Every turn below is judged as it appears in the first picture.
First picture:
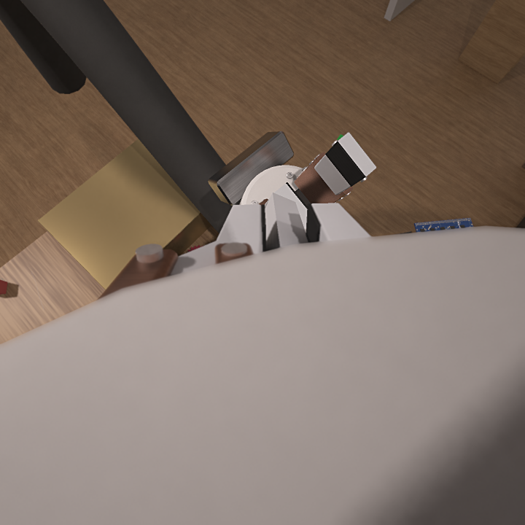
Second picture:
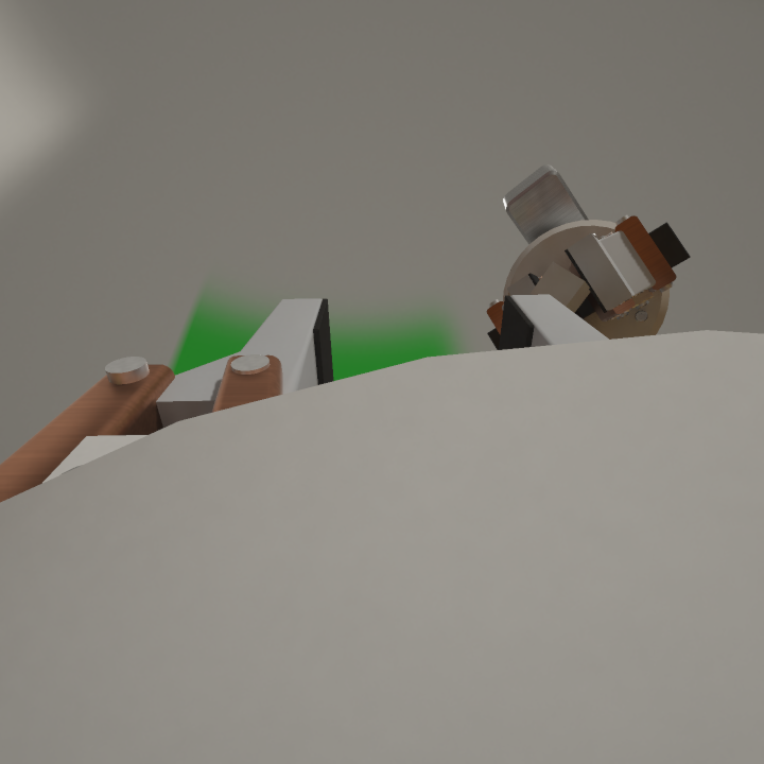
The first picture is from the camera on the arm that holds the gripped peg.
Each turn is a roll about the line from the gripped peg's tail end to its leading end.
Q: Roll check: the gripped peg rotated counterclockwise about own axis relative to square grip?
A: no
